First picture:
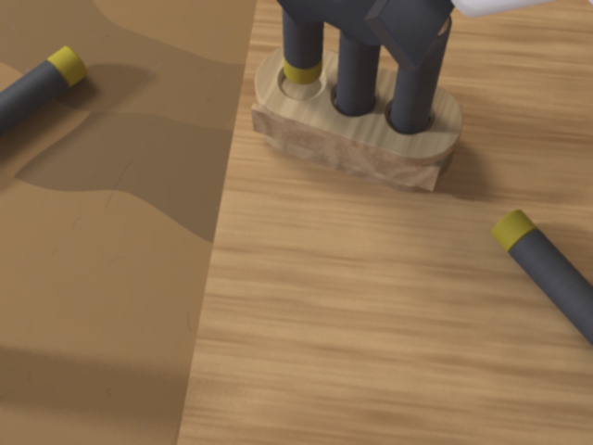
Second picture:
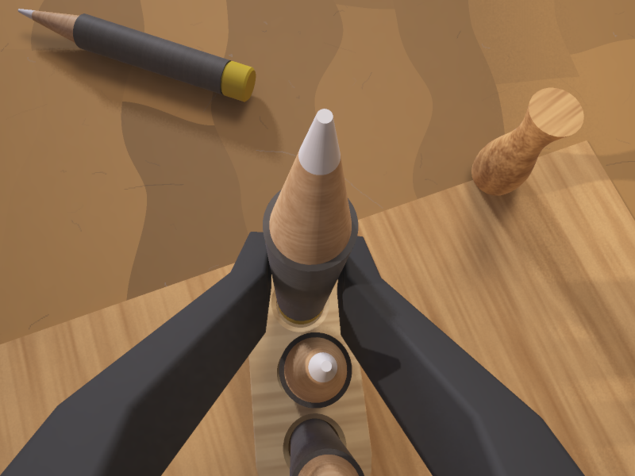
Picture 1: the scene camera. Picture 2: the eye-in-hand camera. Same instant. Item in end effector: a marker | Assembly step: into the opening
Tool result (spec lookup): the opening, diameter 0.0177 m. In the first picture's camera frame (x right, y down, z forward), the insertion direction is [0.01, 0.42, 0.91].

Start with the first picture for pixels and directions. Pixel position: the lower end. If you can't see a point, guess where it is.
(303, 70)
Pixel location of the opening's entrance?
(301, 79)
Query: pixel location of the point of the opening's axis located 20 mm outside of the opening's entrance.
(301, 51)
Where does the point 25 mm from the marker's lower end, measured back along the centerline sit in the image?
(303, 32)
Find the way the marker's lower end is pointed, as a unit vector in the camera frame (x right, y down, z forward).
[0.01, 0.42, 0.91]
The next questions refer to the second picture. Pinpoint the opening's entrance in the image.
(300, 302)
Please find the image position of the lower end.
(300, 301)
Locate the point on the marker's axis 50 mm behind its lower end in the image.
(304, 270)
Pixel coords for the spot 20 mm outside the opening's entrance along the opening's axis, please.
(301, 293)
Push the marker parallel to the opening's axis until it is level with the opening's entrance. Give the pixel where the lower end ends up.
(300, 304)
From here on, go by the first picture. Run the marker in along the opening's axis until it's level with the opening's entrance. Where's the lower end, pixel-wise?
(303, 80)
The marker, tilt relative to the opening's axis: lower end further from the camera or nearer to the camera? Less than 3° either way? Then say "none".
none
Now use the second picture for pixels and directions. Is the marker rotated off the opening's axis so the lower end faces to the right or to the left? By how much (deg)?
0°
